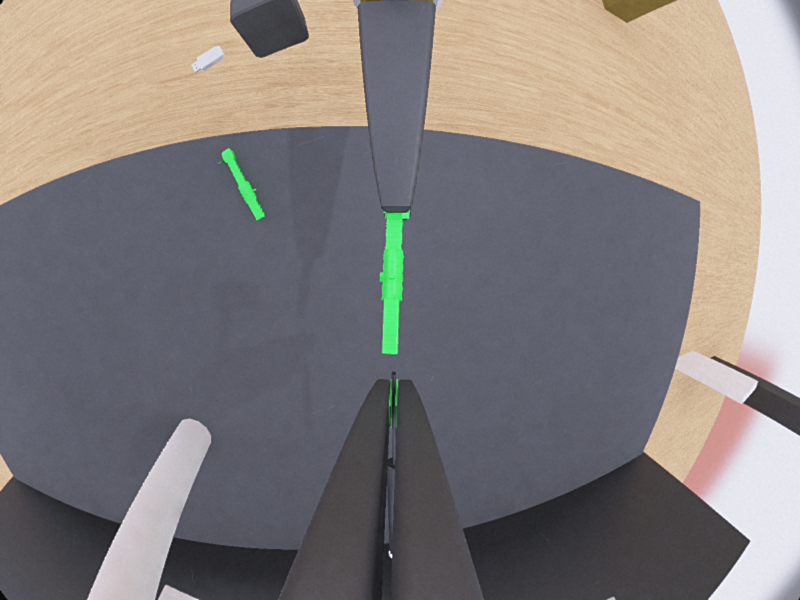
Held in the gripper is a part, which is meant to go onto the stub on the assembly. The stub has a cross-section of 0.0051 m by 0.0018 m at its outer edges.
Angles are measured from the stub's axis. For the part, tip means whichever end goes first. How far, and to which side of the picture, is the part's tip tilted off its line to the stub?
2° to the left

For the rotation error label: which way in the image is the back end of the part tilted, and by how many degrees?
Right, 2°

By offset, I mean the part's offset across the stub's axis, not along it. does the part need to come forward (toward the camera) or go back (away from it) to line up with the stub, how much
back, 4.0 mm

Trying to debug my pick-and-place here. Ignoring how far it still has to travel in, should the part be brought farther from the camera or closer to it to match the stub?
Farther

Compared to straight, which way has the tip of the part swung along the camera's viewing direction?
Toward the camera

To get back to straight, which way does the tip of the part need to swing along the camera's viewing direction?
Away from the camera

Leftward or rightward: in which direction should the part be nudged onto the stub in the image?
Rightward
